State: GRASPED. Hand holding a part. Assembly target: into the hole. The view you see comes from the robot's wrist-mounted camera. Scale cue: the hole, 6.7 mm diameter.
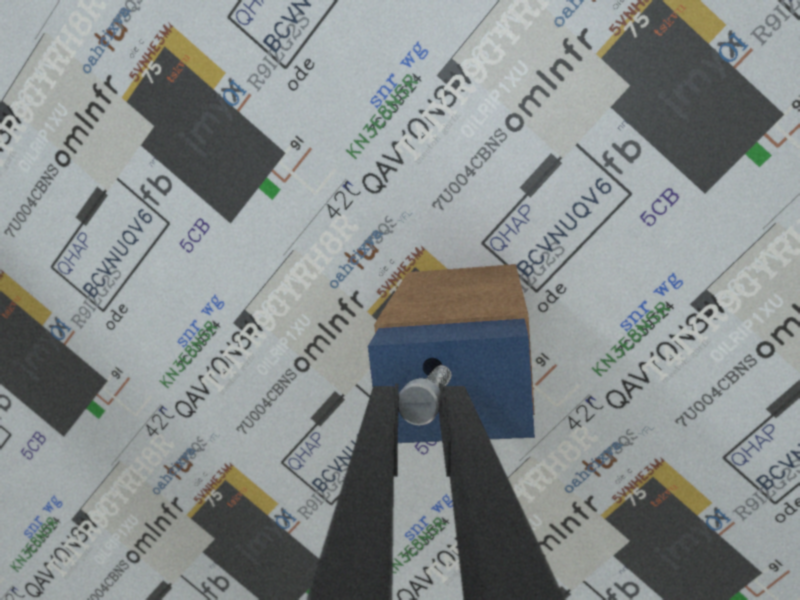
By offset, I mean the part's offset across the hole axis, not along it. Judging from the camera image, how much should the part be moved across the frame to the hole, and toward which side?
3.5 mm toward the left
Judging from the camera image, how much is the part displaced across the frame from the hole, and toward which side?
3.5 mm toward the right
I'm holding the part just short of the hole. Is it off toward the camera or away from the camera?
It's off toward the camera.
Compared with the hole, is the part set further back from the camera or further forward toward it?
Further forward
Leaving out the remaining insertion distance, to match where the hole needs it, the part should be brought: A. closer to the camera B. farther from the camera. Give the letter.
B
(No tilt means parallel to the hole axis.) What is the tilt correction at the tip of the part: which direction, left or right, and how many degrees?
Left, 8°
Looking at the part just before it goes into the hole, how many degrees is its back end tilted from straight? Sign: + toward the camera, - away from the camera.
+3°
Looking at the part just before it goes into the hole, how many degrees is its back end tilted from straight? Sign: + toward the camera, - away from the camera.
+3°
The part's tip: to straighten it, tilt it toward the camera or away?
Toward, by 3°.
